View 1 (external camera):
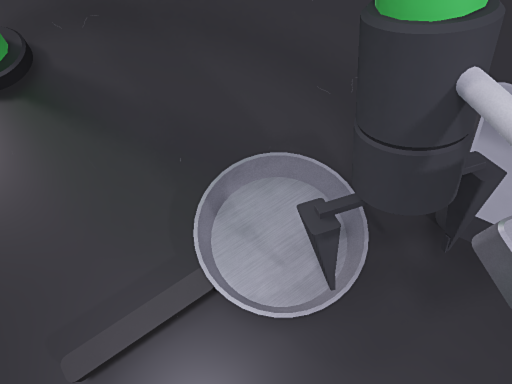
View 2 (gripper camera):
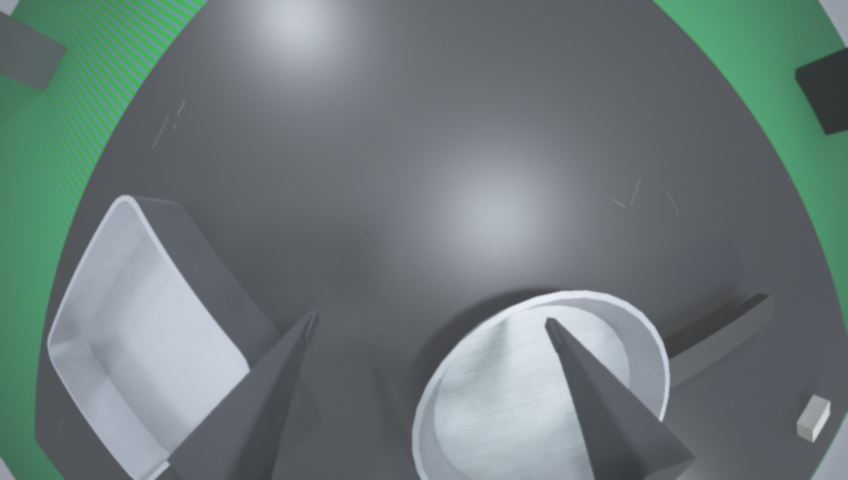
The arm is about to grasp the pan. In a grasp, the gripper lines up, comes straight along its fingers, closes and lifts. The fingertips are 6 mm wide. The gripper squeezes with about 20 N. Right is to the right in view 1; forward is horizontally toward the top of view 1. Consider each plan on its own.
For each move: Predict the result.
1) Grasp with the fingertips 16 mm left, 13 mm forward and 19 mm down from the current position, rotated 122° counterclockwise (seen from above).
It swings in the fingers, since they grip too far from its center of mass.
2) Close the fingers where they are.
The fingers miss it, and close on air.
